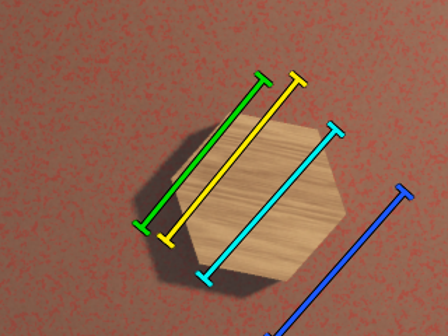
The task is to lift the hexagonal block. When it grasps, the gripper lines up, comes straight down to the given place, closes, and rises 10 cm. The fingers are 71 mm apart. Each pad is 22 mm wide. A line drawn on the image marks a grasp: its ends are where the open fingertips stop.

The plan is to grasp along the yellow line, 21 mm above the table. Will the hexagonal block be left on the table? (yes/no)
yes
